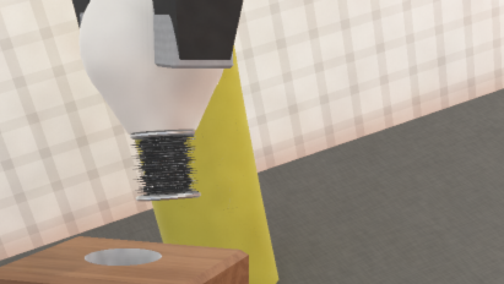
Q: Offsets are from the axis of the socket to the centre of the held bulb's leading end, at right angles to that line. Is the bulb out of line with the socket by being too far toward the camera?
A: No
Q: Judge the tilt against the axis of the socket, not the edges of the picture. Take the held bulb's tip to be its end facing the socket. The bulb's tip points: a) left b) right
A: b
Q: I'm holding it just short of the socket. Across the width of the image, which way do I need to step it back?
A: To the left.
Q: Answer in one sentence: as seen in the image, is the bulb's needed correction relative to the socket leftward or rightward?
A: Its needed correction is leftward.
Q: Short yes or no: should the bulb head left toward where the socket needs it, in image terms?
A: Yes
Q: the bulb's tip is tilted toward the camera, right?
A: yes
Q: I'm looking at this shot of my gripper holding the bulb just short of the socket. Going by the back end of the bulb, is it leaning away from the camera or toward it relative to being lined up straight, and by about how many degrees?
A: Away from the camera, 9°
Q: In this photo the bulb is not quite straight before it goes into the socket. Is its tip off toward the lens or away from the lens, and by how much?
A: Toward the lens, 9°
